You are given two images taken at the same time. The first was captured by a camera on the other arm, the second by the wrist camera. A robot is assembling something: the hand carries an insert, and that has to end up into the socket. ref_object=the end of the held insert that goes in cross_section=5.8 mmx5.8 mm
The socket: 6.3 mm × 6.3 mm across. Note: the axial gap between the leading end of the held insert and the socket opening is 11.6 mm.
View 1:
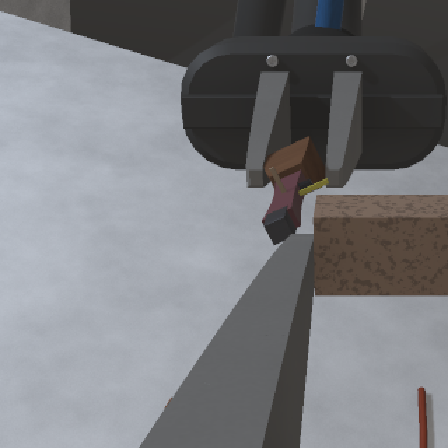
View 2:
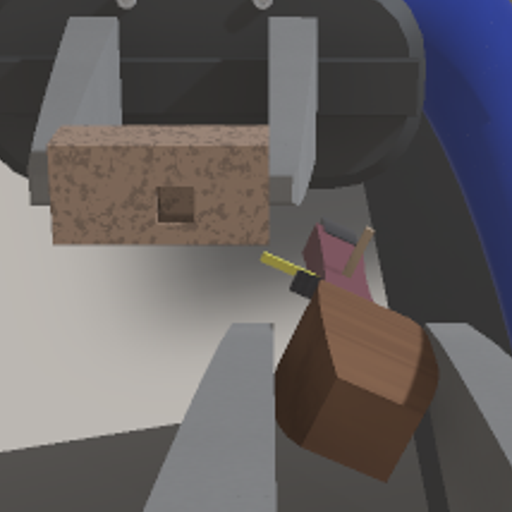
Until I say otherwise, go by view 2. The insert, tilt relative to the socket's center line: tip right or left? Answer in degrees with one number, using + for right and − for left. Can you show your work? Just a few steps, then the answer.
Tip at (331, 238)
50 mm back along its center line: (349, 350)
If it were straight, that would be at (349, 350)
The difference has a component of 0.0 px right
At about 7.88 px/mm, that's 0.0 / 7.88 = 0.0 mm
Its back end leans asin(0.0 / 50) = 0° that way
Answer: 0

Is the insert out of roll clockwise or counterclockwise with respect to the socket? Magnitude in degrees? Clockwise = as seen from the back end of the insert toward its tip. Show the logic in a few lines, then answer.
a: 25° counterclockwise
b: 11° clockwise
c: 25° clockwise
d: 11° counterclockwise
Across its tip, its midline runs from (315, 231) to (347, 245)
Matched to the socket, that would run from (313, 238) to (349, 238)
So it's rolled about 25° clockwise
Answer: c

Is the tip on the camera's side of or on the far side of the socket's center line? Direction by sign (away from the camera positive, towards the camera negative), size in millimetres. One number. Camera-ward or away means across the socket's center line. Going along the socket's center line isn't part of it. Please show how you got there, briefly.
View 2: tip at (331, 238), socket at (175, 205)
View 1: tip at (279, 231), socket at (388, 238)
Let g be the gap along the axis, d the offset away from view 2's camera, and s the offset to the right in view 2
s ≈ 26.3 mm
In view 2 it looks -1.5 mm out along the axis: 0.27 g + 0.94 d - 0.22 s = -1.5
In view 1 it looks 4.8 mm out along the axis: 0.35 g - 0.93 d + 0.07 s = 4.8
Solving: g = 11.7 mm, d = 1.2 mm
Answer: 1.2

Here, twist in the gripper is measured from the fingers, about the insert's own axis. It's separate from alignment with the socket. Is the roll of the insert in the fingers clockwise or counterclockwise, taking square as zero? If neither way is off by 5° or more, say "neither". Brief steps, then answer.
Across its tip, its midline runs from (315, 231) to (347, 245)
Square in the fingers, that would run from (313, 238) to (349, 238)
So it's rolled about 25° clockwise
Answer: clockwise
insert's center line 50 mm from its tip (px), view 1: (294, 175)
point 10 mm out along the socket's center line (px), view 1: (386, 223)
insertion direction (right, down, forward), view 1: [0.00, 0.35, -0.94]
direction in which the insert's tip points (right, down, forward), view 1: [0.00, 0.35, -0.94]
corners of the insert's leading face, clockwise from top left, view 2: (322, 215), (355, 230), (339, 261), (307, 246)
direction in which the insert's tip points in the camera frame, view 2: [-0.01, -0.35, 0.94]
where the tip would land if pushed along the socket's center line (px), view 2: (328, 219)
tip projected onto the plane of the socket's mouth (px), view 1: (274, 248)
